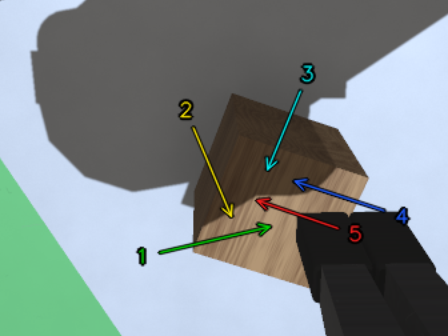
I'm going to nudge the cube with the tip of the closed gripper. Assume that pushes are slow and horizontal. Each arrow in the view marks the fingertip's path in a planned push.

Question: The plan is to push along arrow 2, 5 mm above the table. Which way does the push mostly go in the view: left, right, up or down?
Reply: down

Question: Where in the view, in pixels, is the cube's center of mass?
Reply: (271, 185)

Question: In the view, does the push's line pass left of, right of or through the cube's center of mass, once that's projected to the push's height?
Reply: Left of it

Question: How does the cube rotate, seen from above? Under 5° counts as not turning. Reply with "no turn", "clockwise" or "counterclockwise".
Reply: counterclockwise
